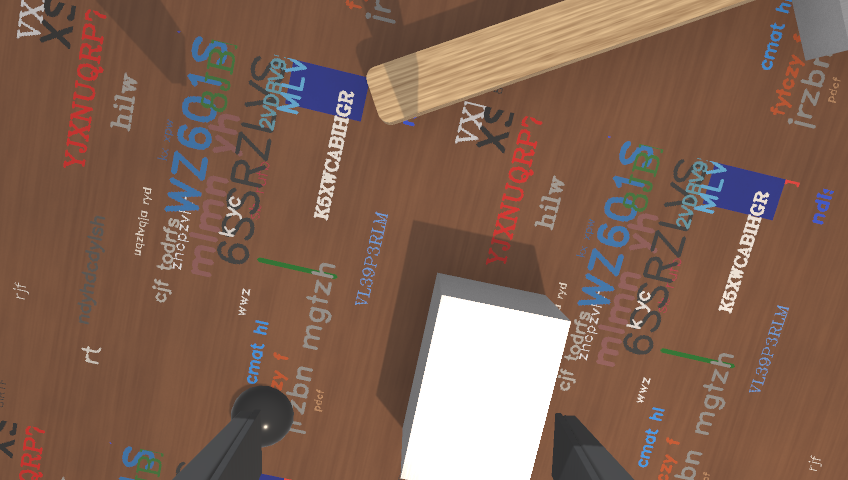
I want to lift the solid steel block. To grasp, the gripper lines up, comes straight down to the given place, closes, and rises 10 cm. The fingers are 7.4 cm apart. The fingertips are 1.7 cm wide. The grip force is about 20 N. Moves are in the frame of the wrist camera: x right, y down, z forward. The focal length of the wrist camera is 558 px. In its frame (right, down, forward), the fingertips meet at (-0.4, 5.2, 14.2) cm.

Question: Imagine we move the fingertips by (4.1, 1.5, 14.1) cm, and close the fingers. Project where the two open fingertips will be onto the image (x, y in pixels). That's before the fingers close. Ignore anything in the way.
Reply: (423, 369) and (569, 371)

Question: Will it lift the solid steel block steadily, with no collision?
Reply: No

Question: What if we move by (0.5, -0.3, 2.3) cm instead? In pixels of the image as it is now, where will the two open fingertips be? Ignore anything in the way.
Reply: (300, 404) and (551, 407)

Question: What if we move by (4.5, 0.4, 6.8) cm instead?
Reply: (434, 385) and (630, 388)
